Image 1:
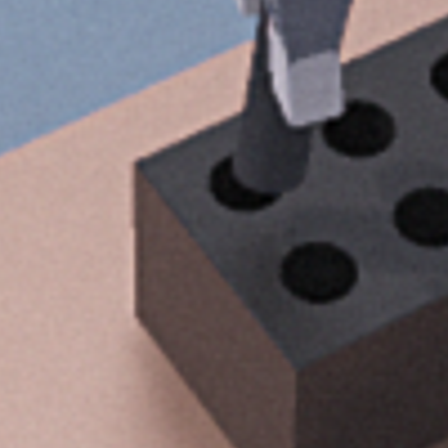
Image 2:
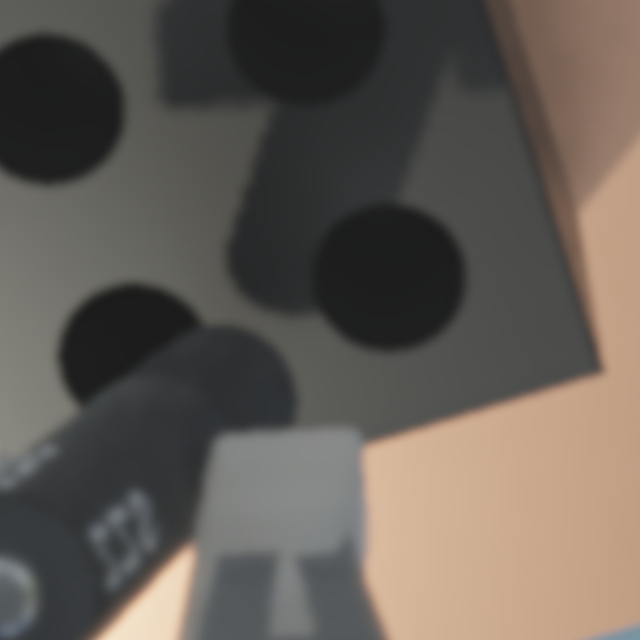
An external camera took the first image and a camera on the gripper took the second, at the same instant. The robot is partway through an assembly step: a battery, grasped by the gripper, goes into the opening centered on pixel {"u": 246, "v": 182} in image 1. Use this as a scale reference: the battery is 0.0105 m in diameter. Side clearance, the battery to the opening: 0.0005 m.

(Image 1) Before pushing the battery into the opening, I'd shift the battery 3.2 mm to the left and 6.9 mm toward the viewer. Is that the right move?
No. That move goes the wrong way. Swing the battery's tail end 6 degrees to the left and 12 degrees toward the viewer, pivoting on its tip. Move the battery 3.2 mm to the left and 6.9 mm away from the viewer. Then slide it straight in.
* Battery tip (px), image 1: (269, 172)
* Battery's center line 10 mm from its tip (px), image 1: (278, 117)
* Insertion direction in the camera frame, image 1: [-0.02, 0.57, 0.82]
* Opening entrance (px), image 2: (134, 357)
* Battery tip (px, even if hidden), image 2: (224, 399)
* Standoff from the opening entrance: 11.0 mm
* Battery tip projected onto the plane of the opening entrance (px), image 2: (238, 341)
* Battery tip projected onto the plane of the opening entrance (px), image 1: (267, 220)
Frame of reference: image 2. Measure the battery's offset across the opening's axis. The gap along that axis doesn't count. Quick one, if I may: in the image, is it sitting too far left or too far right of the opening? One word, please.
right
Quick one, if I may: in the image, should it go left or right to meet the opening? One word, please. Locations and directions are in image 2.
left
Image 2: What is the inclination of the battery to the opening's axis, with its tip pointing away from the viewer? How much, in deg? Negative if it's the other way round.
6
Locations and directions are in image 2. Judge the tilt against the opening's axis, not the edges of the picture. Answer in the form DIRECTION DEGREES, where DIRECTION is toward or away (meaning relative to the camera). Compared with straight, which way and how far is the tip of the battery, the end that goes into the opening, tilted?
away 6
